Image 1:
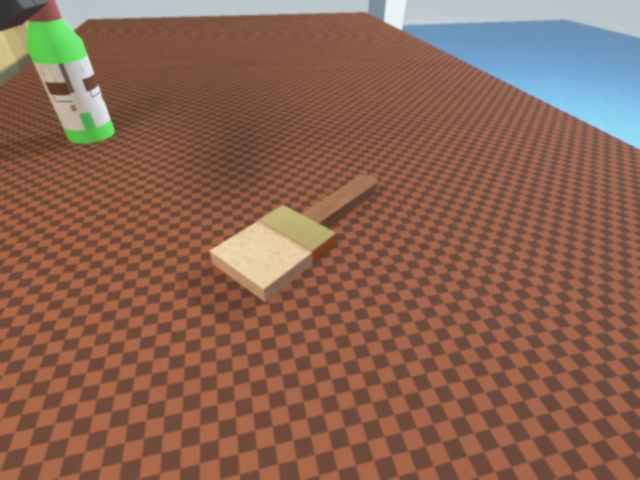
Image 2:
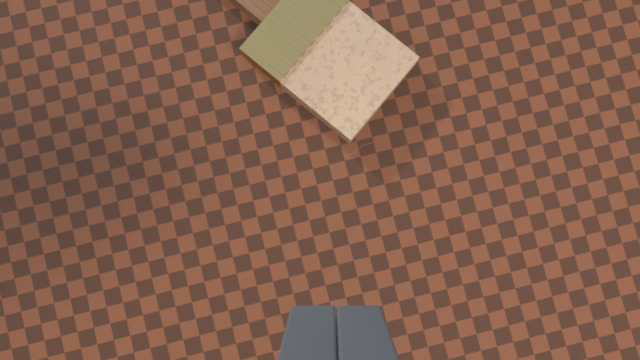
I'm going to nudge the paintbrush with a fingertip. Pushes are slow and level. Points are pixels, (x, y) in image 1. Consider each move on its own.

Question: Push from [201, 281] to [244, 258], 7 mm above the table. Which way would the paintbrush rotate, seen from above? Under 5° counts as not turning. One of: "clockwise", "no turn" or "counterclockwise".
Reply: no turn

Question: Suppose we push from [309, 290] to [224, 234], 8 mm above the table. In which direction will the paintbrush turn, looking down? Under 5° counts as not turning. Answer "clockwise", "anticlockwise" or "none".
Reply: clockwise

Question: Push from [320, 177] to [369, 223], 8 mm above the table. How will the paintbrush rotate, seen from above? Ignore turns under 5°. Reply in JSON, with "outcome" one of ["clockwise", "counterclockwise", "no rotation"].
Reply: {"outcome": "clockwise"}

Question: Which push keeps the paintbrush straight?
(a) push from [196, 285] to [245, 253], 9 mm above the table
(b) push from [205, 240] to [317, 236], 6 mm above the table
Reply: (a)

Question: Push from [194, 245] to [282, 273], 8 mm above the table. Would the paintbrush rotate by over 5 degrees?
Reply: Yes.

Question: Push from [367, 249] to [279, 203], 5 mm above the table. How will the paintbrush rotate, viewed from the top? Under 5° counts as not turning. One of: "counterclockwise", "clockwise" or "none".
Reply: counterclockwise
